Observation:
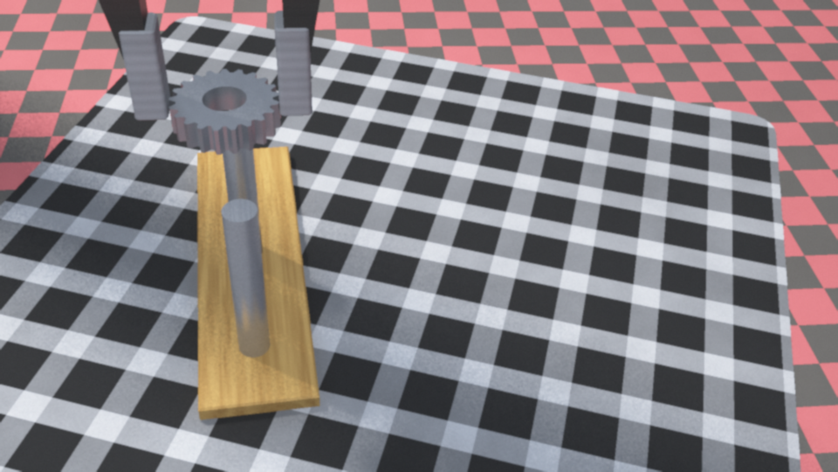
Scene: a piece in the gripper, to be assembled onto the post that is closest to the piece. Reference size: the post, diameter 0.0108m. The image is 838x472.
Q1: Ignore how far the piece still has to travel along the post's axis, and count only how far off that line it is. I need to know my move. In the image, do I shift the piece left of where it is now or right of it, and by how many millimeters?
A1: Right of it, 0.6 mm

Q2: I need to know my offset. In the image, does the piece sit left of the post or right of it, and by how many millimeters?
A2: Left of it, 0.6 mm

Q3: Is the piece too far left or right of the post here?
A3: left

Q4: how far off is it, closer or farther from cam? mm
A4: closer, 7.6 mm
